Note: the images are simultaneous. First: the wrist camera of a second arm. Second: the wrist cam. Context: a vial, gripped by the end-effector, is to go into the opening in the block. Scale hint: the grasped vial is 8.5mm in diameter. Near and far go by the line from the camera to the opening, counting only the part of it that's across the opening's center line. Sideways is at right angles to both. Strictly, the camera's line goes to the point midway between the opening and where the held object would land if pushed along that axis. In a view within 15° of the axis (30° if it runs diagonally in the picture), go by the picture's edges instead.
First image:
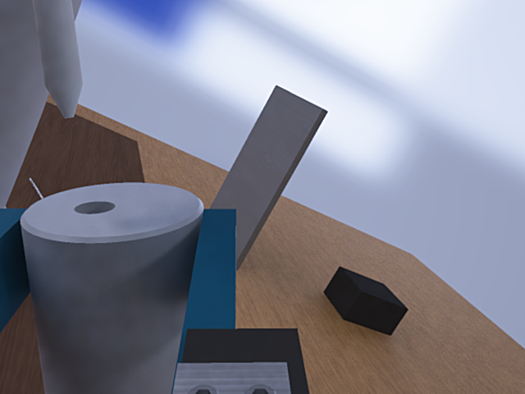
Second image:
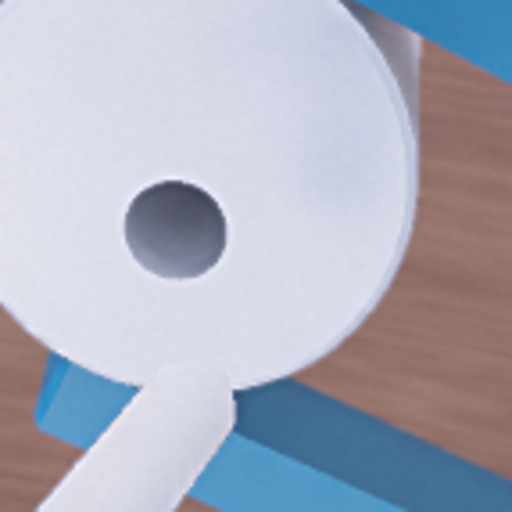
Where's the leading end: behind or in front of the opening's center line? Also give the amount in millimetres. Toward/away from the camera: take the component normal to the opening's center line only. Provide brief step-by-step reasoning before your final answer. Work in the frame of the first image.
The first image: leading end at [68, 117], opening at [94, 207]
The second image: leading end at [215, 374], opening at [175, 230]
Let g be the gap along the axis, d the offset away from the first image's camera, and s the offset to the right in the first image
s ≈ -4.2 mm
In the first image it looks 22.3 mm out along the axis: 0.95 g + 0.31 d + 0.01 s = 22.3
In the second image it looks 7.9 mm across the axis (right is positive): -0.98 d - 0.19 s = 7.9
Solving: g = 25.9 mm, d = -7.2 mm
Final answer: 7.2 mm in front
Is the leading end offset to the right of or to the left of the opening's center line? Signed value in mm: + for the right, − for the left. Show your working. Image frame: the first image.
Leading end at [68, 117], opening at [94, 207]
Gap along the axis ≈ 25.8 mm
Pushed straight in, it lands at [79, 217]
Its miss has a component of 16.7 px to the left
Scale that way ≈ 3.98 px/mm
Offset = 16.7 / 3.98 = 4.2 mm
Final answer: -4.2
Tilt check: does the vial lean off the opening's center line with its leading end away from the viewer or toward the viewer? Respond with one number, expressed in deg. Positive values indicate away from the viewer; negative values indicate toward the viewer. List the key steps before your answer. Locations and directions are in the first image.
If it were straight, the vial would be seen about 82° from end-on
It's seen about 94° from end-on
Its rear end leans 94 - 82 = 12° away from the viewer, so its leading end points toward the viewer
Final answer: -12
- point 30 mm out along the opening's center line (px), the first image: [84, 96]
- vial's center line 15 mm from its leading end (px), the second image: [164, 439]
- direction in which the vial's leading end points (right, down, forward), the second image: [0.19, -0.43, 0.88]
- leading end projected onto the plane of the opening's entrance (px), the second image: [238, 280]
